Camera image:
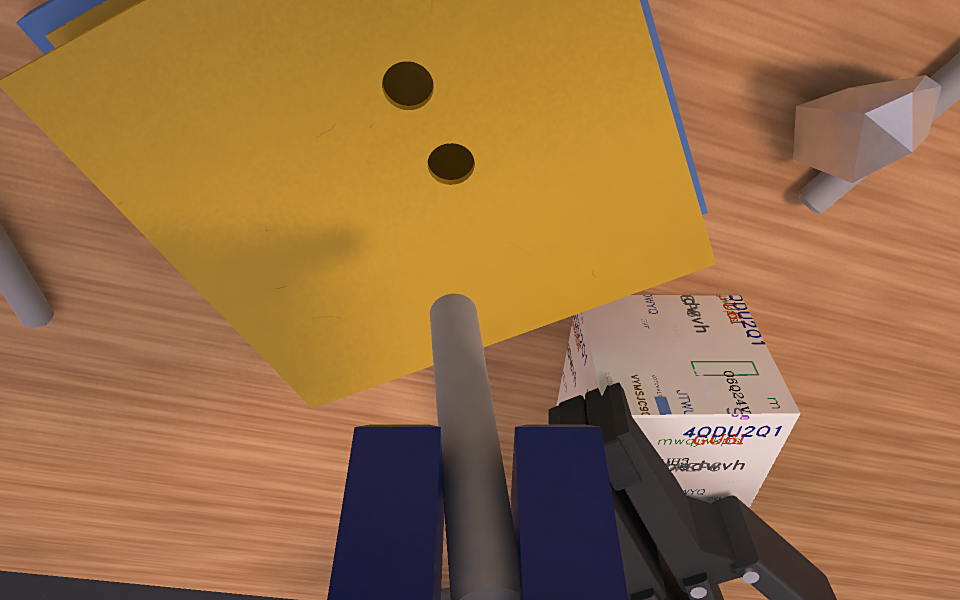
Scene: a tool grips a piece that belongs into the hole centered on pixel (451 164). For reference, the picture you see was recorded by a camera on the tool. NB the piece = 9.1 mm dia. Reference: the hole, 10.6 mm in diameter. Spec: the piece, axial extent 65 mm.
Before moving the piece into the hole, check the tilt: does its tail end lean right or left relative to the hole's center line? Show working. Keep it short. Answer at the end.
Tip at [452, 309]
50 mm back along its center line: [478, 517]
If it were straight, that would be at [462, 547]
The difference has a component of 16.8 px right
At about 7.23 px/mm, that's 16.8 / 7.23 = 2.3 mm
Its tail end leans asin(2.3 / 50) = 3° that way, so its tip points left
Final answer: Right

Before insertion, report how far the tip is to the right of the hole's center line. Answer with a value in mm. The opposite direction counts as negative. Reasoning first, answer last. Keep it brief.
Tip at [452, 309], hole at [451, 164]
Gap along the axis ≈ 37.3 mm
Pushed straight in, it lands at [448, 202]
Its miss has a component of 4.5 px left
Scale that way ≈ 4.38 px/mm
Offset = 4.5 / 4.38 = 1.0 mm
Final answer: -1.0

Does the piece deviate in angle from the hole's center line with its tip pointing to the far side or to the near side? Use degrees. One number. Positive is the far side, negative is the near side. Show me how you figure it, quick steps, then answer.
If it were straight, the piece would be seen about 42° from end-on
It's seen about 35° from end-on
Its tail end leans 42 - 35 = 7° to the near side, so its tip points to the far side
Final answer: 7

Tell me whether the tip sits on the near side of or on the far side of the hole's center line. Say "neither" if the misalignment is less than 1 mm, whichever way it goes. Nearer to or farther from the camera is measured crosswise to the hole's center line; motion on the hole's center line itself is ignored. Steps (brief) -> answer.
Tip at [452, 309], hole at [451, 164]
Gap along the axis ≈ 37.3 mm
Pushed straight in, it lands at [448, 202]
Its miss has a component of 37.6 px to the far side
Scale that way ≈ 3.76 px/mm
Offset = 37.6 / 3.76 = 10.0 mm
Final answer: Far side

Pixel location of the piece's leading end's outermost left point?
[436, 310]

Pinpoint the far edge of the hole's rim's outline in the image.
[452, 184]

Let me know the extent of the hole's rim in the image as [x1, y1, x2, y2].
[427, 143, 474, 184]

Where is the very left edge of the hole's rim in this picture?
[427, 165]

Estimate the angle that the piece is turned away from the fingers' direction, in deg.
10

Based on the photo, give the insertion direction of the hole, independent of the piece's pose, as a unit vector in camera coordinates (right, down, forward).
[-0.05, -0.66, 0.75]

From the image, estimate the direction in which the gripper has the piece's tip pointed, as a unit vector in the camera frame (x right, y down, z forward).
[-0.10, -0.55, 0.83]

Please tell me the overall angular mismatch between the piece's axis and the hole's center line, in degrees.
8
